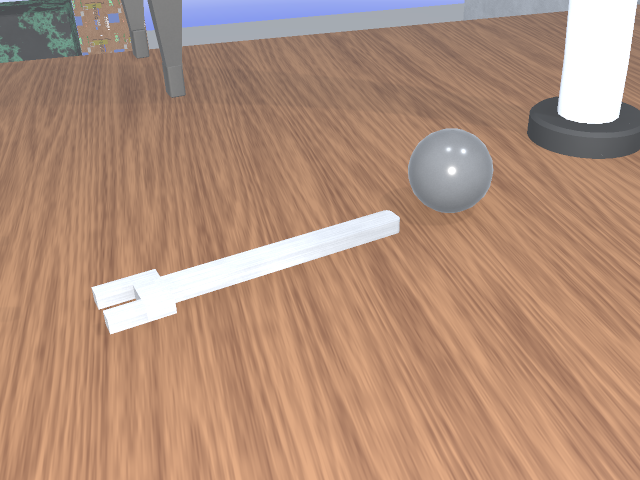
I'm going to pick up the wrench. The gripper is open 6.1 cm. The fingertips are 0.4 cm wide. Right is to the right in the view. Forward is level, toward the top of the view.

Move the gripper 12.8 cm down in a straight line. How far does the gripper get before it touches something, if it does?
About 12.2 cm
